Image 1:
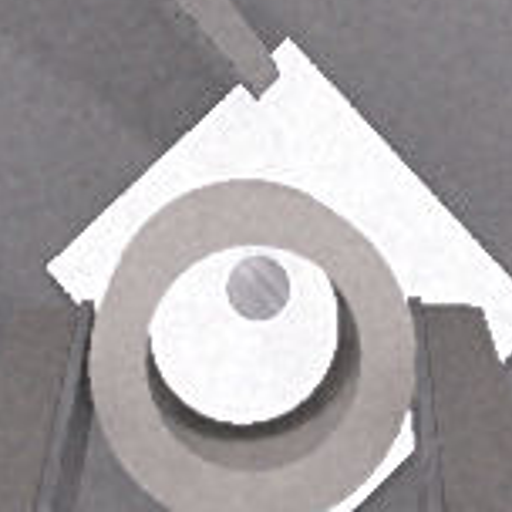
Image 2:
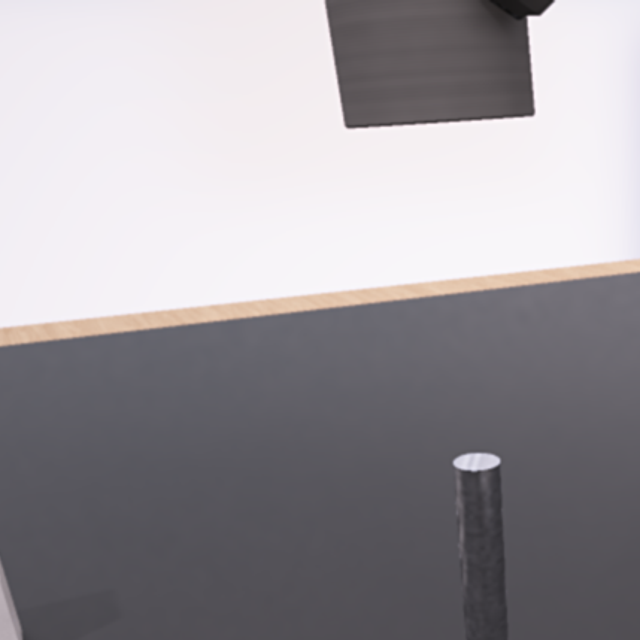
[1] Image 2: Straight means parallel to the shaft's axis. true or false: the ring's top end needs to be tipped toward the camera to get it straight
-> true
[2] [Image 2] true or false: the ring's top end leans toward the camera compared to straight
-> false
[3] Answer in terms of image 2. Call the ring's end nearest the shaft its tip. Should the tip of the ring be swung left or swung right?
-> It should be swung left.
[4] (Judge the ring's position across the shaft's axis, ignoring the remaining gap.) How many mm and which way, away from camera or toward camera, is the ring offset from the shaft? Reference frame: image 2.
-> 1 mm toward the camera.
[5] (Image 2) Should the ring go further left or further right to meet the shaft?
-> right
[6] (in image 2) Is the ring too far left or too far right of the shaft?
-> left
